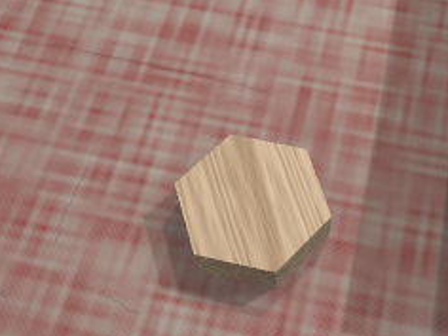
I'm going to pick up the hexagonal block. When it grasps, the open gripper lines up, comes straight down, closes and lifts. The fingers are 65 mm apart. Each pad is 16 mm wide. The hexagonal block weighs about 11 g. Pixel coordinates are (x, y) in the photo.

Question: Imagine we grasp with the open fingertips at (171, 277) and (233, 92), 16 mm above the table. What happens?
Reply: The fingers miss it, and close on air.
